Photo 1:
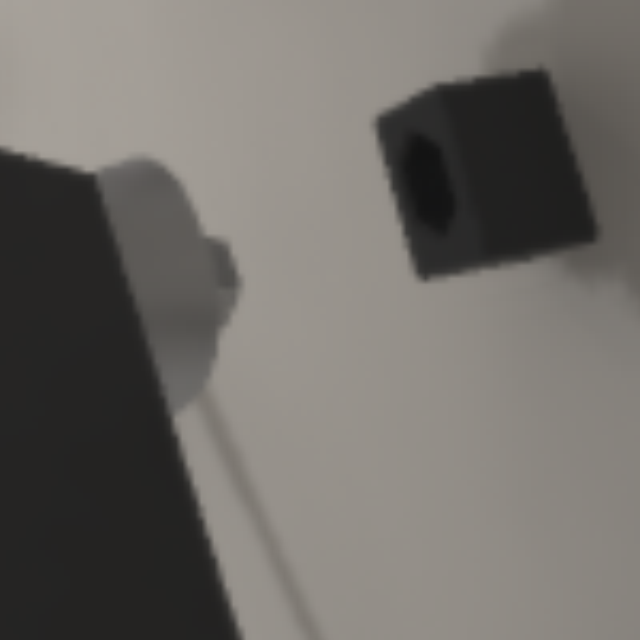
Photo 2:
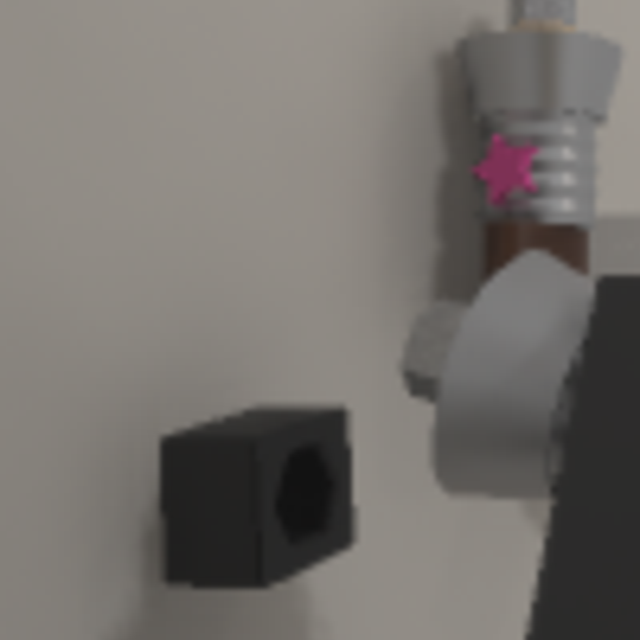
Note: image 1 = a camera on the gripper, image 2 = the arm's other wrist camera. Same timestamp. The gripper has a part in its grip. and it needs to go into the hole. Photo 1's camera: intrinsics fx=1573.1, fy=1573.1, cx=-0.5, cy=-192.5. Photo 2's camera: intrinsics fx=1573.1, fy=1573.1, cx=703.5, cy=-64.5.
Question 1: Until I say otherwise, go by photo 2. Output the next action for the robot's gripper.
Swing the part's tail end 16.4 degrees toward the top of the picture and 6.9 degrees toward the viewer, pivoting on its tip. Roll it 14.6 degrees clockwise, as seen from its tail end. Shift the part 14 mm toward the bottom of the picture and 7 mm away from the viewer. Then slide it straight in.
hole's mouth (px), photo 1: (424, 185)
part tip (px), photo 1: (213, 280)
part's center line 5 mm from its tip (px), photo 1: (171, 283)
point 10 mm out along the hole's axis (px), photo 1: (327, 202)
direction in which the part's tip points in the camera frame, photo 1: [0.87, 0.08, 0.49]
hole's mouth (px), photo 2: (308, 494)
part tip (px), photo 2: (424, 345)
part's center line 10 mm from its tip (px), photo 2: (516, 375)
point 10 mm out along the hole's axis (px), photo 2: (392, 495)
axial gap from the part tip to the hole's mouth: 17 mm
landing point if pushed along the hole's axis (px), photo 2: (276, 349)
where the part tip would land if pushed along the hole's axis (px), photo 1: (371, 251)

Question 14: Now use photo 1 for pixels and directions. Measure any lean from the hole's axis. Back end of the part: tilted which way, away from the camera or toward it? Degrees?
Toward the camera, 17.1°

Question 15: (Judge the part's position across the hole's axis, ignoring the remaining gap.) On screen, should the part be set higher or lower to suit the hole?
higher

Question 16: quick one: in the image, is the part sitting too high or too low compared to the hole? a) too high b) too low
b
